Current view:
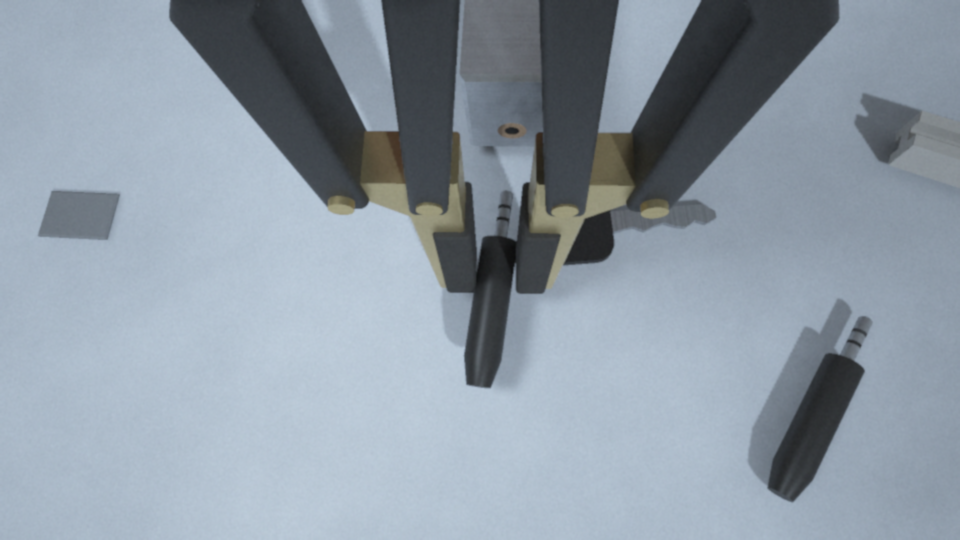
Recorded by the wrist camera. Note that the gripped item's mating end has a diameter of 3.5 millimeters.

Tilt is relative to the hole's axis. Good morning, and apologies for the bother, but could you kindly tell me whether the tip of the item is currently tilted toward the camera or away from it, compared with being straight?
Toward

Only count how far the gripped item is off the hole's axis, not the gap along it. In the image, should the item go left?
No

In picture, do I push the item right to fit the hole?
Yes

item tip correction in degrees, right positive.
-5.7
